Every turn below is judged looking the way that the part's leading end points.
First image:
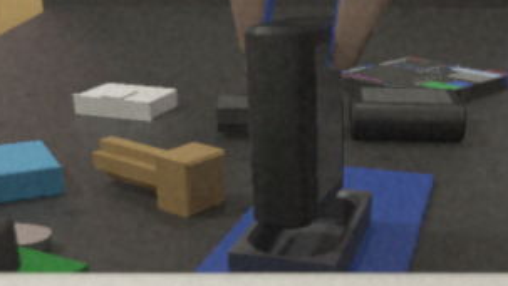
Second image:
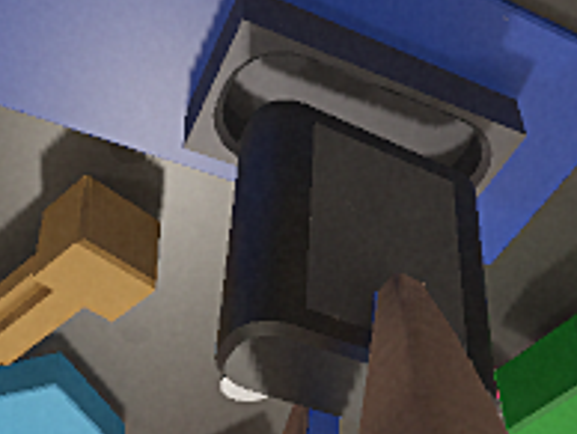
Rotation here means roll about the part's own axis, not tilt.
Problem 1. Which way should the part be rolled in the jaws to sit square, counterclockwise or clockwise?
Clockwise
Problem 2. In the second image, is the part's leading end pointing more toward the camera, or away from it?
Away
